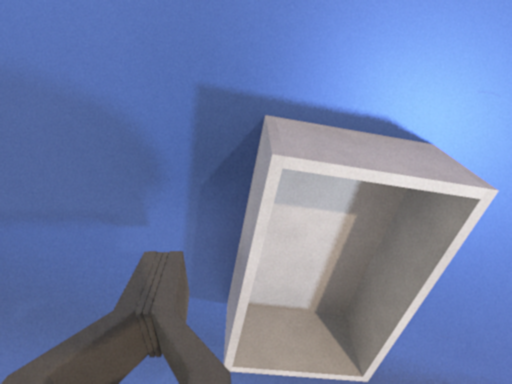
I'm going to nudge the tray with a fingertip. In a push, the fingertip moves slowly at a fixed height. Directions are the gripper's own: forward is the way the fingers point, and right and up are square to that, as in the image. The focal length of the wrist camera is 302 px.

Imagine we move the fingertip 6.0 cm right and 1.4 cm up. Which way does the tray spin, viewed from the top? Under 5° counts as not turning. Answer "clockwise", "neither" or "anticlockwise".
clockwise

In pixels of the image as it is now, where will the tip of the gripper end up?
(320, 244)

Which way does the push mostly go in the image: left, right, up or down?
right

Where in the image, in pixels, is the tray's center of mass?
(320, 256)

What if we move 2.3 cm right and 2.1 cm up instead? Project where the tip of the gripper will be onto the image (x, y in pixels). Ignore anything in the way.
(221, 232)

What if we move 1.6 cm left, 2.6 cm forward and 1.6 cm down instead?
(152, 258)

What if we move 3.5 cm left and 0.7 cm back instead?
(70, 288)

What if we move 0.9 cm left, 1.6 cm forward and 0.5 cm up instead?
(152, 237)

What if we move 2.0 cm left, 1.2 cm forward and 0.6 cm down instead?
(129, 265)

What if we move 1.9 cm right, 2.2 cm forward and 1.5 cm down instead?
(220, 260)
